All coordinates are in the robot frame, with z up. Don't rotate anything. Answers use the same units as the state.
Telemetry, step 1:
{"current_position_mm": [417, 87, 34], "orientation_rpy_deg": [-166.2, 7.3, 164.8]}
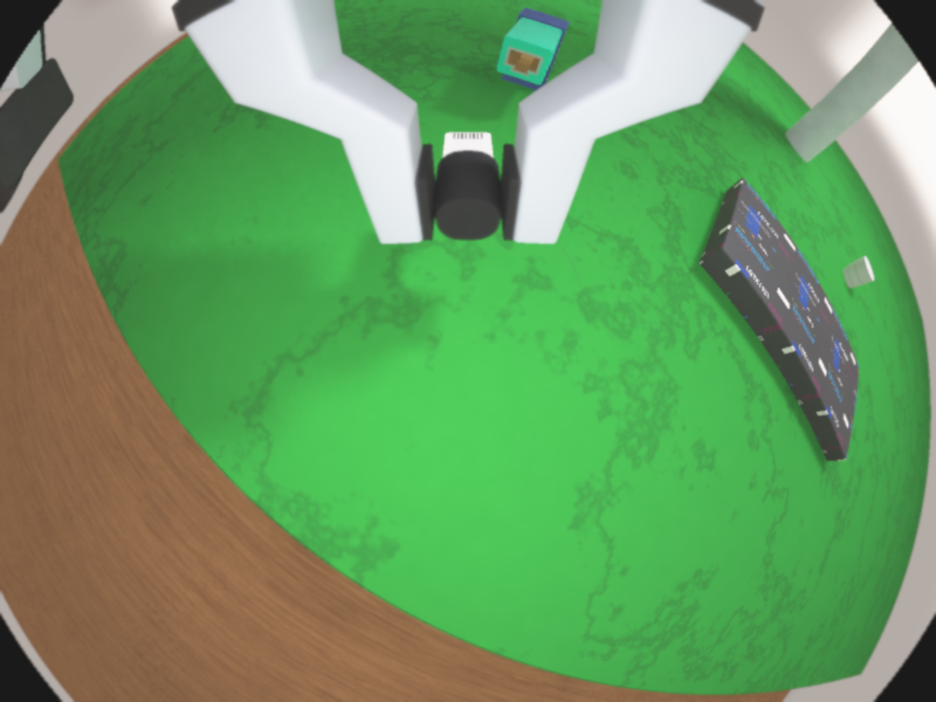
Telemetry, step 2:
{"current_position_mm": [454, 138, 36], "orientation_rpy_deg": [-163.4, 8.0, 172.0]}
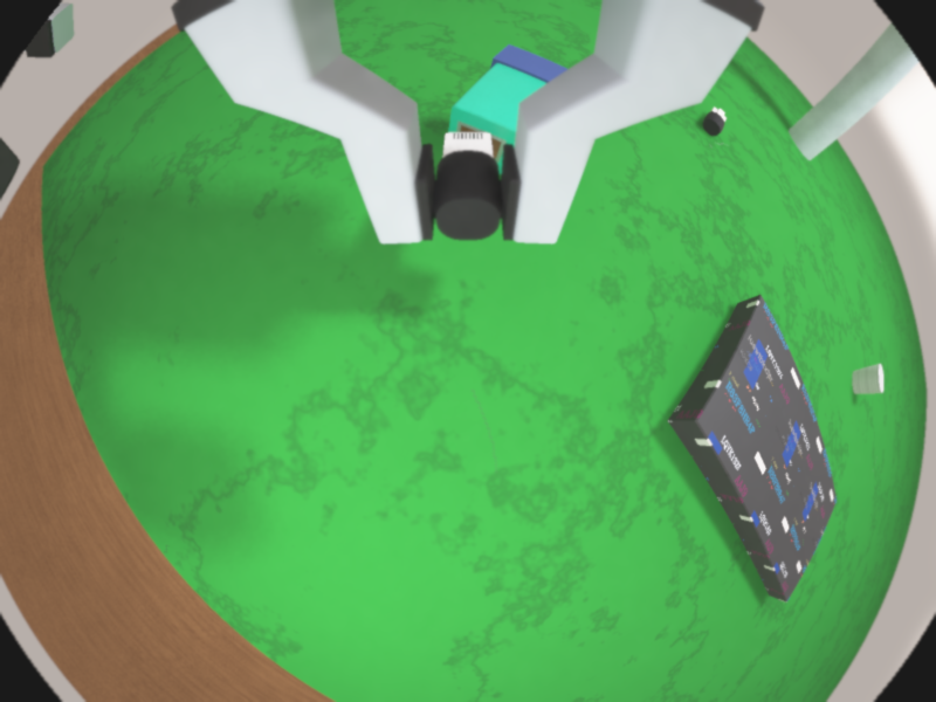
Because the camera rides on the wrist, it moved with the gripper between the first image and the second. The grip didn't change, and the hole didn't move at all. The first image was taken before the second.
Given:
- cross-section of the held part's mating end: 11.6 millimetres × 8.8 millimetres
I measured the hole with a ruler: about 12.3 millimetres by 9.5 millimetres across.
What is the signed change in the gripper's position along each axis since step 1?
[37, 51, 2]

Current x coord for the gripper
454
